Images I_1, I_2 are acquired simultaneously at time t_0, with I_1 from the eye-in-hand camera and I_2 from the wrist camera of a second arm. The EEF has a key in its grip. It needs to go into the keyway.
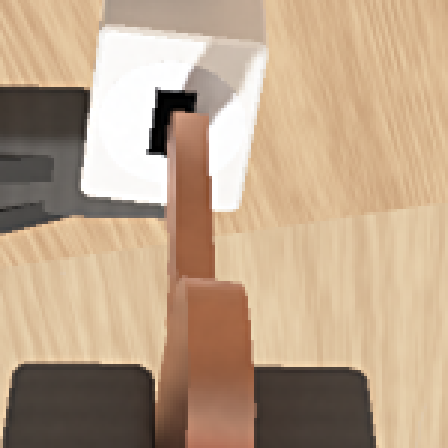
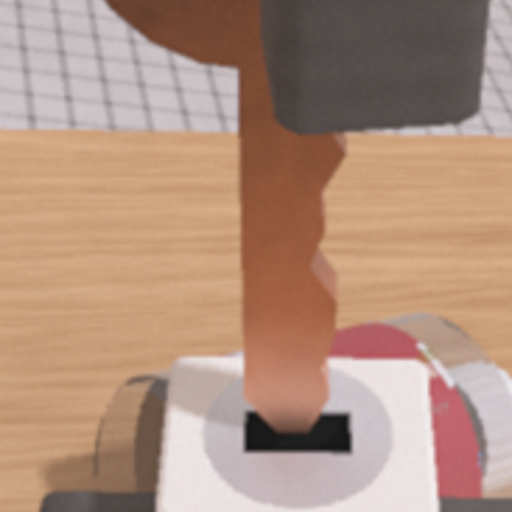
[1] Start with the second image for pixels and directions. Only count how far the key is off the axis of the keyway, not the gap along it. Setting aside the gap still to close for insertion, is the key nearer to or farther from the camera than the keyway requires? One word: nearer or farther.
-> farther

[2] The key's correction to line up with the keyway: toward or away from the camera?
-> Toward
